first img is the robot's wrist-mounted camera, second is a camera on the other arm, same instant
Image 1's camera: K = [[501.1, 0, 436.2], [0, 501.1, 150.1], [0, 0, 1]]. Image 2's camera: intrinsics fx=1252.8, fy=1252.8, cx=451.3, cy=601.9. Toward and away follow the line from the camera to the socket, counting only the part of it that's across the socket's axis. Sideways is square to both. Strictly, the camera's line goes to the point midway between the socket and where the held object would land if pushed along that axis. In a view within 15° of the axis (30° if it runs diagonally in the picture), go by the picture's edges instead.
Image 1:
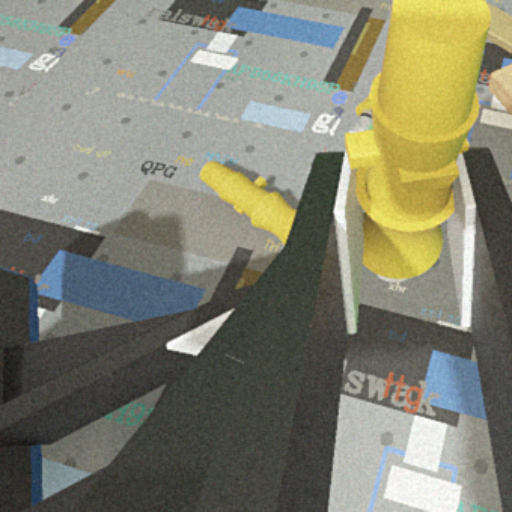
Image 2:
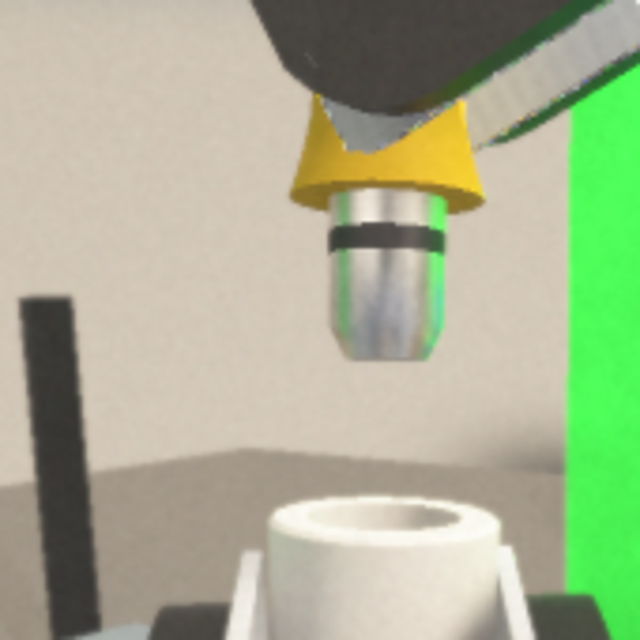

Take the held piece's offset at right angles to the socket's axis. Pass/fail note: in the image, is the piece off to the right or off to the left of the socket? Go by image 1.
Off to the right
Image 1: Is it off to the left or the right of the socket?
right
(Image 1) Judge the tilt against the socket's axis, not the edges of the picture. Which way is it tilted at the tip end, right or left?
left
